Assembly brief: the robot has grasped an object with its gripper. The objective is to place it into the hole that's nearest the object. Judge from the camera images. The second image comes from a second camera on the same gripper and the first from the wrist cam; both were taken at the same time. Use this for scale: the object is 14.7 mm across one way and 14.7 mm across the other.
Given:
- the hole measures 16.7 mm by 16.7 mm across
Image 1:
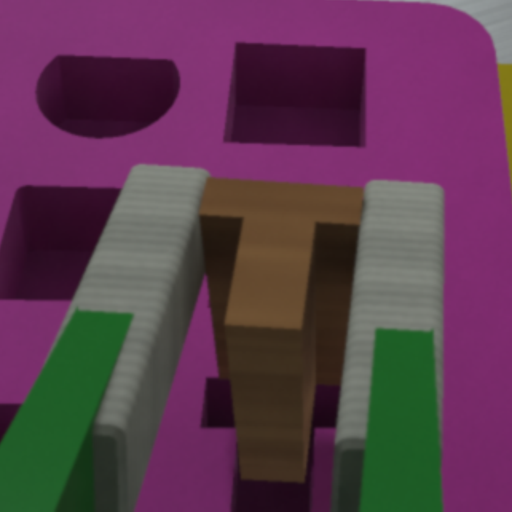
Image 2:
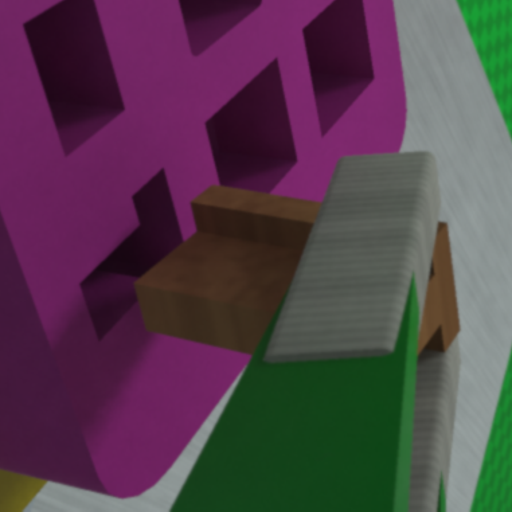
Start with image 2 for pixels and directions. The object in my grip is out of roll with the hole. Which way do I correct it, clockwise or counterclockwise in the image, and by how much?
Counterclockwise, by 4.2°.
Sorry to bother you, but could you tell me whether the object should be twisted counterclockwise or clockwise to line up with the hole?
Counterclockwise
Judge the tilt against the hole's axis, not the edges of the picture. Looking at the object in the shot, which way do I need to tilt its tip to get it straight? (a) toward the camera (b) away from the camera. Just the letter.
a
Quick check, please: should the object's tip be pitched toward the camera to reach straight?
Yes
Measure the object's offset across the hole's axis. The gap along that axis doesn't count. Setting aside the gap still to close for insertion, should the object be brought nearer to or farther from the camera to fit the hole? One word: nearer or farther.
nearer
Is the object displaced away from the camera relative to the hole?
Yes
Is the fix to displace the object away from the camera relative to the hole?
No
